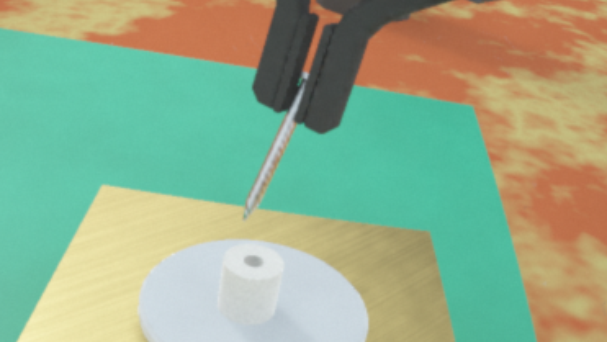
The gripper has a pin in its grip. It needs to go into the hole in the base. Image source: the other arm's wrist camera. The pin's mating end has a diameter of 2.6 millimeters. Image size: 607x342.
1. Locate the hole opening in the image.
[253, 261]

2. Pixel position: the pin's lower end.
[243, 220]

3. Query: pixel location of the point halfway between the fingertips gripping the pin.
[291, 116]

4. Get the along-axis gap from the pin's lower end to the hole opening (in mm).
7.2 mm

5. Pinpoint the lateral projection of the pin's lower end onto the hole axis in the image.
[258, 228]

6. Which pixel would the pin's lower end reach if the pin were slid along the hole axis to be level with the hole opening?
[238, 253]

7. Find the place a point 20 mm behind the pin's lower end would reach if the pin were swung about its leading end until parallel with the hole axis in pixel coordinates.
[257, 119]

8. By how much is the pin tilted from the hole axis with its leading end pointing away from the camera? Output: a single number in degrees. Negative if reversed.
-21

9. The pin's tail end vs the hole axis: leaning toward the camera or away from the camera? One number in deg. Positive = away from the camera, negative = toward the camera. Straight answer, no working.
21

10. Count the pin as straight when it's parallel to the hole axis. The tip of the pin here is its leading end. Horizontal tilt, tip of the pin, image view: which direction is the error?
Left

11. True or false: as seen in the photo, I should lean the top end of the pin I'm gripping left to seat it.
True

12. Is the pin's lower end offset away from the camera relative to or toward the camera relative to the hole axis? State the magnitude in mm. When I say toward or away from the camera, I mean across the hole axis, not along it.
away, 1.8 mm

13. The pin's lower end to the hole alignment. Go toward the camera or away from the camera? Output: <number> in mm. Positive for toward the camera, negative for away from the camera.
1.8

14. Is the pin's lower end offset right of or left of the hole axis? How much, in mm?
left, 2.9 mm

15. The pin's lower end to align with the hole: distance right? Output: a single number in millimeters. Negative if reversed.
2.9

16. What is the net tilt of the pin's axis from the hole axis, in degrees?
27 deg
